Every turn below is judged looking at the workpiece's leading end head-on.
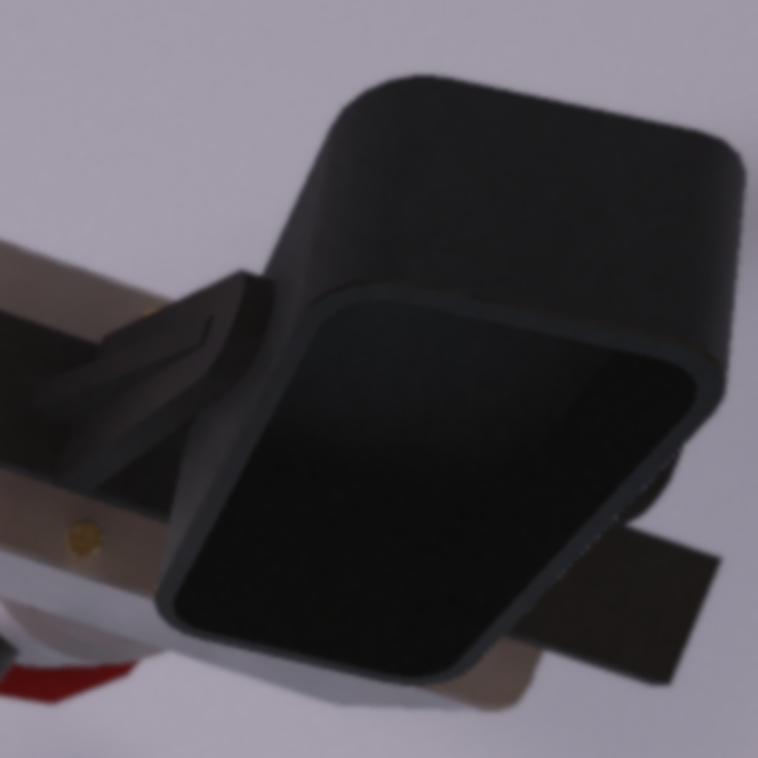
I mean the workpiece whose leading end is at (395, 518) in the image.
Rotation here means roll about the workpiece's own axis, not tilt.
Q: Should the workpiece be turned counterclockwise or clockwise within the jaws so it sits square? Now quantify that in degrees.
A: Clockwise, 8°
